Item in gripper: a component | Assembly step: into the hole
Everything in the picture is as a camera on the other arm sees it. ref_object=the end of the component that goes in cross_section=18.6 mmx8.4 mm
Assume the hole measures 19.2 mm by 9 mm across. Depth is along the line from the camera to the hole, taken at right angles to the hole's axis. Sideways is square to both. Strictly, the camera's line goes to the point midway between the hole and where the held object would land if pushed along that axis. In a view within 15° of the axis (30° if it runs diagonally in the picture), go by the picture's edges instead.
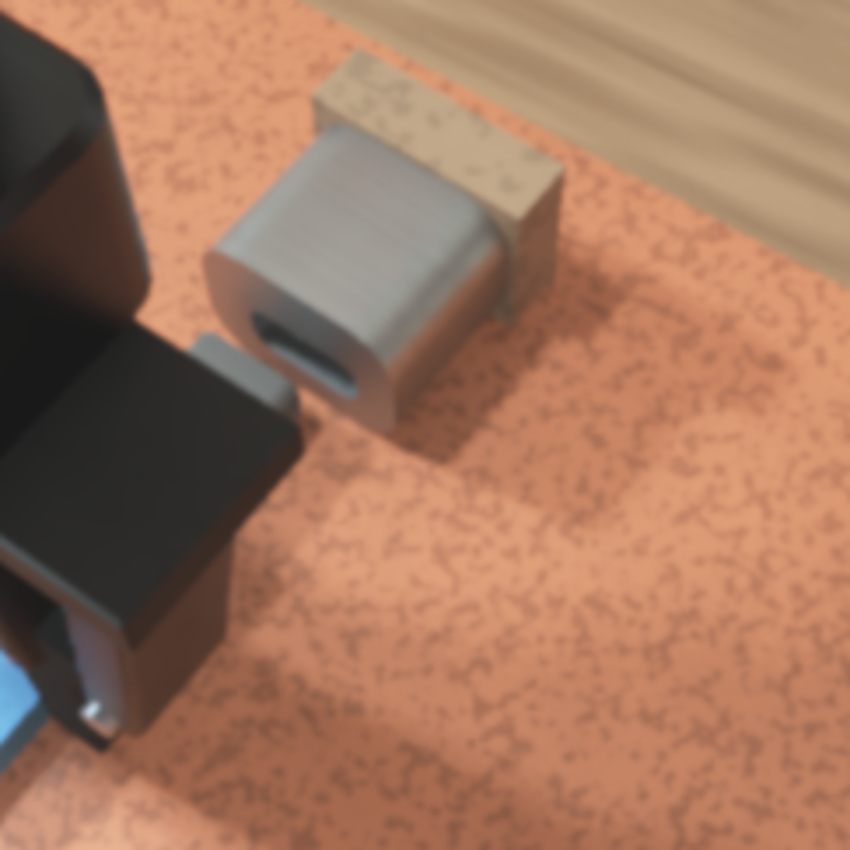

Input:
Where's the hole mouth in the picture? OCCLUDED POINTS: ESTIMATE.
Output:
[303, 355]

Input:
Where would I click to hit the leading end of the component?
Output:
[253, 370]

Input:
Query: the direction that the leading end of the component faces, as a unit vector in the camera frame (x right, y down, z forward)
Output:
[0.58, -0.73, 0.37]

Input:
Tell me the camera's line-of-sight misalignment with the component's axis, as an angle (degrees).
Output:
69

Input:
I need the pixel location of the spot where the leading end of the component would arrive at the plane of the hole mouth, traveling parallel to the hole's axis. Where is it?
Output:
[270, 351]

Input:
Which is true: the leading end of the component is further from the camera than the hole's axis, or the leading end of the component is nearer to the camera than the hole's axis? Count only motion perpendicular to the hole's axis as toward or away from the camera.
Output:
Further

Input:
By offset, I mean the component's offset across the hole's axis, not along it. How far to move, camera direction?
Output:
7.8 mm toward the camera.

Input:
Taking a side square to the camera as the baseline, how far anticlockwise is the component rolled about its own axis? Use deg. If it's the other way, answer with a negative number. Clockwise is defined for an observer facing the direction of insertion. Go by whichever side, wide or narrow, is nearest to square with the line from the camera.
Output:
25

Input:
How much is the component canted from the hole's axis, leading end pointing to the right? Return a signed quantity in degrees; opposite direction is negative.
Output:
0

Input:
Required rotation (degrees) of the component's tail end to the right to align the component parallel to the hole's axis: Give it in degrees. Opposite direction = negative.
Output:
0

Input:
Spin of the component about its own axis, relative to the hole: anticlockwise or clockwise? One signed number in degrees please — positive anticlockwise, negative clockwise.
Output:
0
